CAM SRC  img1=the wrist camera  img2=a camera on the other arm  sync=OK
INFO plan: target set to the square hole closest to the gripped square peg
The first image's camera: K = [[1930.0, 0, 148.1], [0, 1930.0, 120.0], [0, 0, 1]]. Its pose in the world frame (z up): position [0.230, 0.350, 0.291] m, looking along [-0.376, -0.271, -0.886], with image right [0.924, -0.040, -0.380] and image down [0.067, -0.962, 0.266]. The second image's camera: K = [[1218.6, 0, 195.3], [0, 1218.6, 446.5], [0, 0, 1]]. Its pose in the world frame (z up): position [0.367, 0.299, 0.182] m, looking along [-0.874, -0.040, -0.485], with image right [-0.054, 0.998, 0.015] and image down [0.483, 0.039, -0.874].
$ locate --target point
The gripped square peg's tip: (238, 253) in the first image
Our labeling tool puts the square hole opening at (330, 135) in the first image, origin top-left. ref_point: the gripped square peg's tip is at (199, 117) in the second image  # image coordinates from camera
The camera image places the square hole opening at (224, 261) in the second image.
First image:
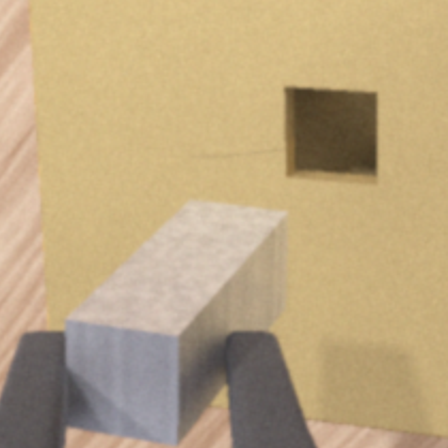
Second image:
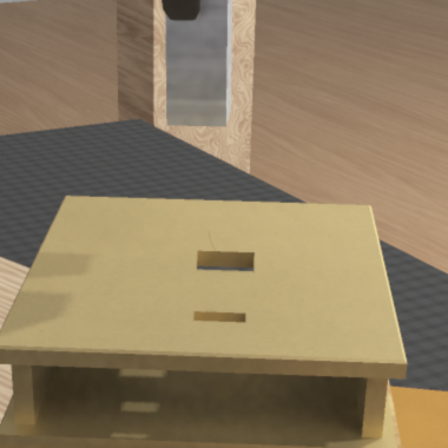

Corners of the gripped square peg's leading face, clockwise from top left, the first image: (190, 199), (288, 211), (286, 307), (189, 294)
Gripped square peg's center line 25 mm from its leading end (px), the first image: (142, 359)
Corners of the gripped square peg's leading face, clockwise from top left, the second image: (173, 109), (230, 110), (226, 127), (166, 125)
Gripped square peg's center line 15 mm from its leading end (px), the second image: (199, 20)
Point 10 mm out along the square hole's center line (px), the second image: (226, 203)
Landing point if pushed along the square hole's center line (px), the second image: (197, 257)
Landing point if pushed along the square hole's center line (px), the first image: (315, 179)
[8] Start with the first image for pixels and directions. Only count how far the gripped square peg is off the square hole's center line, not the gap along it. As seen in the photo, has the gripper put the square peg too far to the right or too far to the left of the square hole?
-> It has put it too far to the left.
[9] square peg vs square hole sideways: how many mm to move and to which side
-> 1.5 mm, right
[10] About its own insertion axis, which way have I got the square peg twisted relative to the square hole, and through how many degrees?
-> Clockwise, through 3 degrees.
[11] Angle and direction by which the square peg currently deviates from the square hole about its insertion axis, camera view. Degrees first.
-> 3° clockwise
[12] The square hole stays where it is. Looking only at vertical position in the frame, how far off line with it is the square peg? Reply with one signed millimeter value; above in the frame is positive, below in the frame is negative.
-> -4.9 mm
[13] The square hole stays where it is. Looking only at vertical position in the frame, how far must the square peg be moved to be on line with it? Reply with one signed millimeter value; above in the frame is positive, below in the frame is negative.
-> +4.9 mm
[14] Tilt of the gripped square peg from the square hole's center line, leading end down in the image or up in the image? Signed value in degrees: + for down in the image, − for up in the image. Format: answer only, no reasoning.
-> -1
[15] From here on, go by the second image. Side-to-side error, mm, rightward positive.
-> -4.7 mm
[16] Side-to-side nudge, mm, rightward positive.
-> 4.7 mm
